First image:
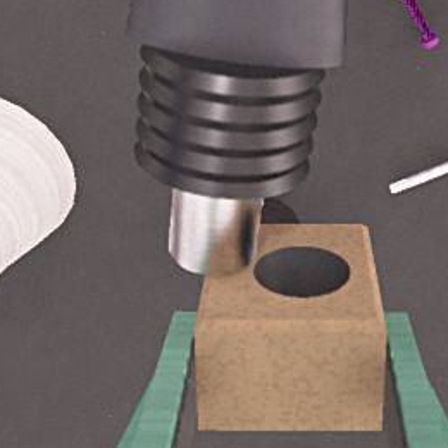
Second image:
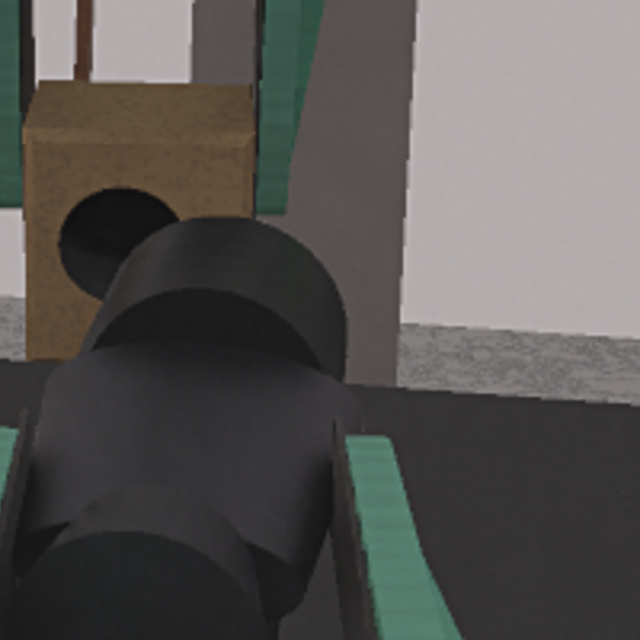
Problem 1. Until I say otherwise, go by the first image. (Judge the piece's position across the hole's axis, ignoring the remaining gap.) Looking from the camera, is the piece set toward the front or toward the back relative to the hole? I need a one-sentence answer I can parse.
It is set toward the back.
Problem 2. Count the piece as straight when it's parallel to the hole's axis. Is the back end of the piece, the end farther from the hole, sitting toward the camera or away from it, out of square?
Toward the camera
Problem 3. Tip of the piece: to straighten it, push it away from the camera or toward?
Toward
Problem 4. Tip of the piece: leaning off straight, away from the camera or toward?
Away
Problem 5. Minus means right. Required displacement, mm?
-16 mm
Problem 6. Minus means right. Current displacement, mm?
16 mm
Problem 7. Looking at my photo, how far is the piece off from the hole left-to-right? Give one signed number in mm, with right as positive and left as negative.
-16 mm
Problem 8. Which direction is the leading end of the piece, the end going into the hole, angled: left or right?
left
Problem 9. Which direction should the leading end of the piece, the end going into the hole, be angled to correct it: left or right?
right
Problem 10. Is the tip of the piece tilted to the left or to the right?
The tip is tilted to the left.
